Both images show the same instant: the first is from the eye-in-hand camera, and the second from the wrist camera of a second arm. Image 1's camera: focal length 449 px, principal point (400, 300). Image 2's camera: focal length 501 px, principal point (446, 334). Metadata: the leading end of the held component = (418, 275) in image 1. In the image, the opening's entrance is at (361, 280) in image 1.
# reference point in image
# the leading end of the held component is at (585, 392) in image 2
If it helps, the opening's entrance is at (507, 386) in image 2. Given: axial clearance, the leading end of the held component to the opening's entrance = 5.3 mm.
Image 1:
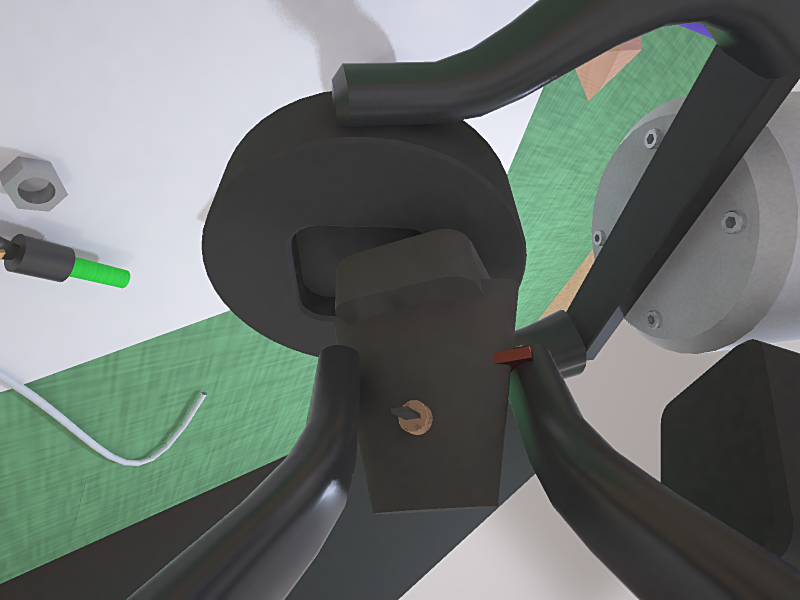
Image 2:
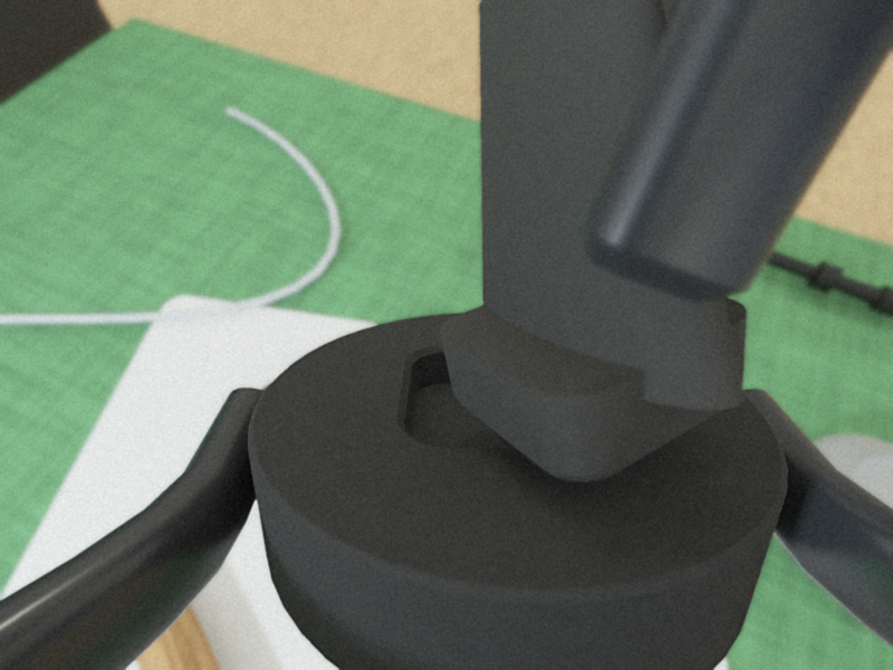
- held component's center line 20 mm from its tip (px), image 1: (424, 369)
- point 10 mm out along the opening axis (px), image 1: (360, 315)
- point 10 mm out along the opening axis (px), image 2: (511, 322)
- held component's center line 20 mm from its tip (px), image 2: (571, 231)
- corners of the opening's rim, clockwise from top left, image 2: (413, 346), (581, 347), (644, 443), (400, 443)
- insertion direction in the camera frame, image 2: [-0.01, 0.93, 0.37]
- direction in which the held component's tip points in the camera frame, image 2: [0.19, 0.90, 0.39]
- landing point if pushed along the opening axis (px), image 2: (581, 429)
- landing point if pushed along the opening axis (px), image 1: (417, 256)
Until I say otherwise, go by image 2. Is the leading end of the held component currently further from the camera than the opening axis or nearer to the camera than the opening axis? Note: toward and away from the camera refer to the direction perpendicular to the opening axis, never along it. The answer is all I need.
nearer
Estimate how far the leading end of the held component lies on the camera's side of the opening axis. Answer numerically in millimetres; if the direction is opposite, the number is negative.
10
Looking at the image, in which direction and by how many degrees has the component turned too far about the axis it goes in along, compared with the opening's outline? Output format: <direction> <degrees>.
counterclockwise 28
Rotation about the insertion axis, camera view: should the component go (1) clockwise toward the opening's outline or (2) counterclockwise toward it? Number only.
1
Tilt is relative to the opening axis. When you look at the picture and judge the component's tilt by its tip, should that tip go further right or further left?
The tip should go further left.
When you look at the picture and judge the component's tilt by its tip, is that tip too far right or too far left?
The tip is too far right.
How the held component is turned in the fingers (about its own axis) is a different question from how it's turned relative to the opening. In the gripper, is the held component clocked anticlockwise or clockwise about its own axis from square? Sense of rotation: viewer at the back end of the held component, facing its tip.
anticlockwise
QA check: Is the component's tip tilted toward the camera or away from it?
The tip is tilted 4° away from the camera.
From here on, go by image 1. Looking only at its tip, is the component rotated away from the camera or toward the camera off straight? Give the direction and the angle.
Toward the camera, 11°
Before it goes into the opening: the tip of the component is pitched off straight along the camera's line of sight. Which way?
Toward the lens
